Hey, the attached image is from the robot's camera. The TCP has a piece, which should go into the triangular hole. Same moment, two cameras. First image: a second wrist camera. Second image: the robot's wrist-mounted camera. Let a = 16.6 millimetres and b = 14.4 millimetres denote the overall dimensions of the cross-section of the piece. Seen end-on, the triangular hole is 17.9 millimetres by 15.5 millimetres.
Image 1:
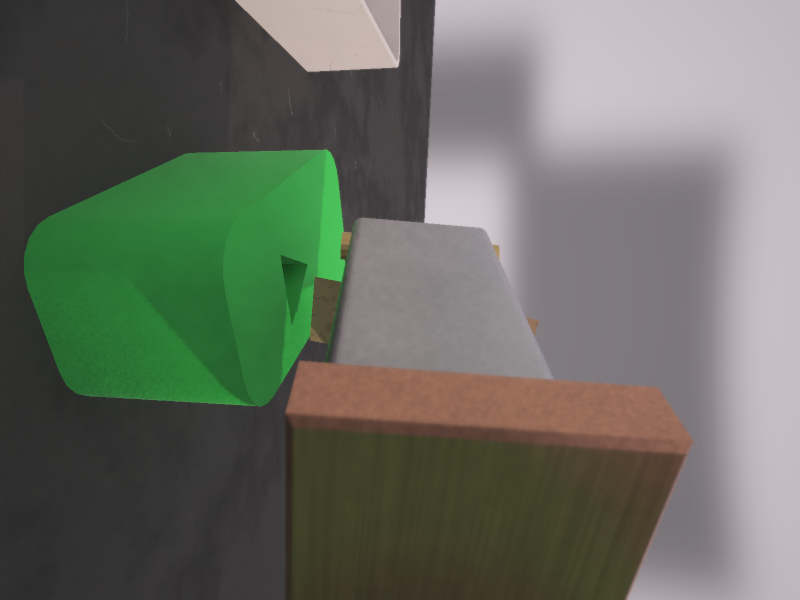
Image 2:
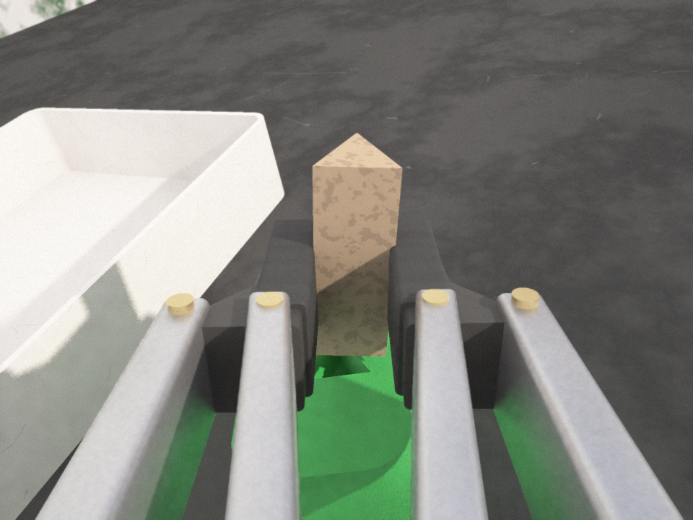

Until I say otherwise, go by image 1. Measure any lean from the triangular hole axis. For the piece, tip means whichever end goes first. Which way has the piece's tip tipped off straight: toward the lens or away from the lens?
Toward the lens, by 5°.
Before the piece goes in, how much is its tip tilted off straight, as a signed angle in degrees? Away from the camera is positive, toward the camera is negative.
-5°
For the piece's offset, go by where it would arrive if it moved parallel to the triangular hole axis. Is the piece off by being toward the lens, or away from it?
Away from the lens, 3 mm.
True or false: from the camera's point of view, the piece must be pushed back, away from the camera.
False
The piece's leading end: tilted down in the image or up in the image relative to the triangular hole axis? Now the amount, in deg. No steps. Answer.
10° up
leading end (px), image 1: (318, 300)
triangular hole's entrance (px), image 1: (293, 282)
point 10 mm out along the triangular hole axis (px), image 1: (335, 282)
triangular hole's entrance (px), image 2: (333, 360)
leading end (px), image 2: (350, 341)
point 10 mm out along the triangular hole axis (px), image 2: (325, 331)
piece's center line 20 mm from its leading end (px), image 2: (352, 276)
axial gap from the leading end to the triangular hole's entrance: 5 mm
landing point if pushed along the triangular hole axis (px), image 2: (353, 355)
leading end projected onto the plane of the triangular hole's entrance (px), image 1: (297, 299)
